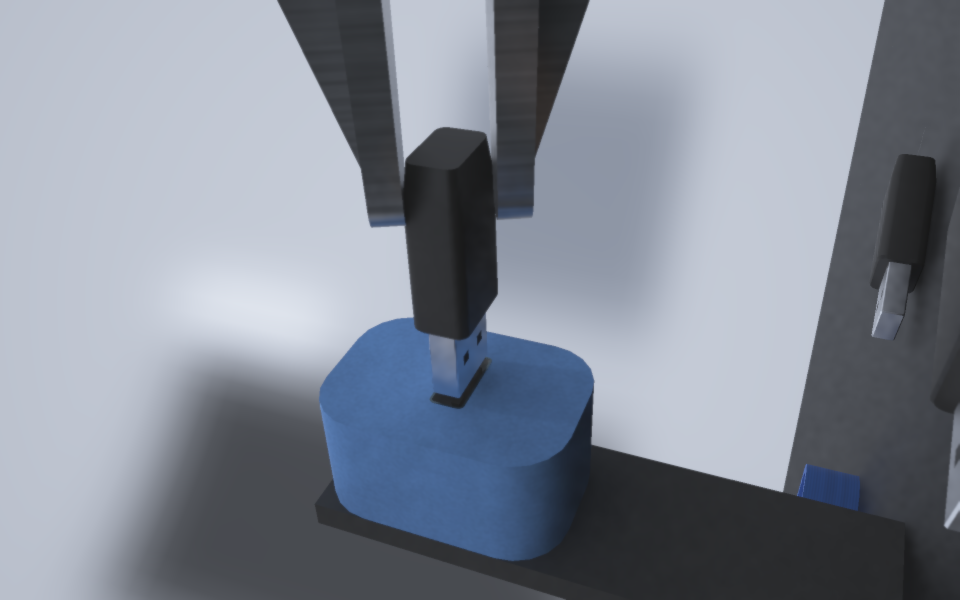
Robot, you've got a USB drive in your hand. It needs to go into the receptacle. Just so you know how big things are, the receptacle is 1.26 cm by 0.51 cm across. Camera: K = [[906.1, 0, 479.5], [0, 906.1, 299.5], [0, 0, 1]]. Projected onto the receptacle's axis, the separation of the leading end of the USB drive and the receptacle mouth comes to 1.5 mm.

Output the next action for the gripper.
It's lined up and straight, so slide it straight in.
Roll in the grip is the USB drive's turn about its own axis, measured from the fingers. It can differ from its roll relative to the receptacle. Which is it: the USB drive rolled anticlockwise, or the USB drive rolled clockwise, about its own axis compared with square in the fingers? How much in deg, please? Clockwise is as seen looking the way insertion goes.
25.4° clockwise
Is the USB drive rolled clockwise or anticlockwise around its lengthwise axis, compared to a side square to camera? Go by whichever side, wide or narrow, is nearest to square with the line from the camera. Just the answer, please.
Clockwise
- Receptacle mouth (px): (461, 379)
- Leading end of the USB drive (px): (461, 372)
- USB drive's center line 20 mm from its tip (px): (454, 267)
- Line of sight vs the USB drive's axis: 50.5°
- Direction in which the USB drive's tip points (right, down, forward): [0.04, 0.82, 0.57]
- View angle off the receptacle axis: 50.0°
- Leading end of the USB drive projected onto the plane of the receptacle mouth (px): (461, 380)
